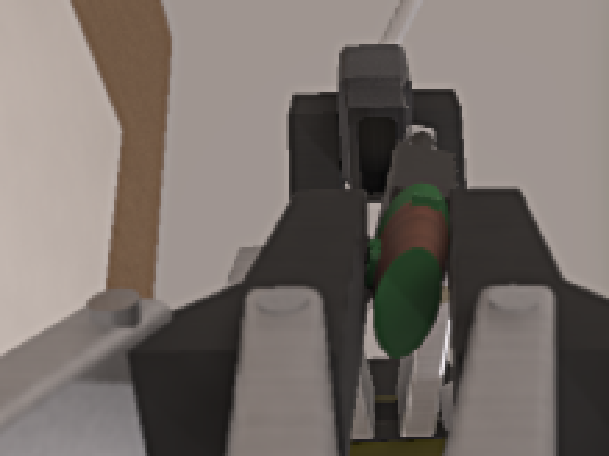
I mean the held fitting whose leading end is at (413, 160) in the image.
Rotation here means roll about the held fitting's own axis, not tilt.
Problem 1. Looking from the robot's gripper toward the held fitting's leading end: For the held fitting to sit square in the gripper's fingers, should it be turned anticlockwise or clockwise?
anticlockwise
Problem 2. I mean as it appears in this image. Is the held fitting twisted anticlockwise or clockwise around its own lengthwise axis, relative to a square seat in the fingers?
clockwise
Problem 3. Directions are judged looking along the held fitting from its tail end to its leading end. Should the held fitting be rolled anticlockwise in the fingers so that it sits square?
yes
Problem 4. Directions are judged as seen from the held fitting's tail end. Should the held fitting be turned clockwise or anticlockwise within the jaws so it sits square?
anticlockwise
